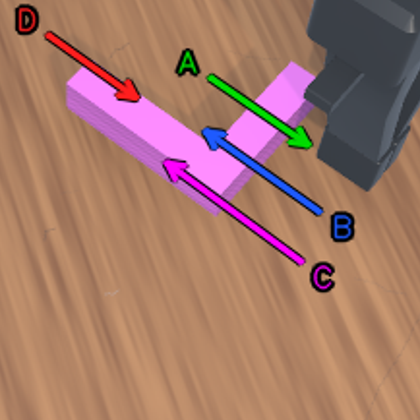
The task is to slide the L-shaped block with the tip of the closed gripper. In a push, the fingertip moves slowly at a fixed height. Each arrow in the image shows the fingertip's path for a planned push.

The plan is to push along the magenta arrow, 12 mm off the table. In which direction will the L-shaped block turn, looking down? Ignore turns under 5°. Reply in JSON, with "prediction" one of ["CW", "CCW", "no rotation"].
{"prediction": "CW"}
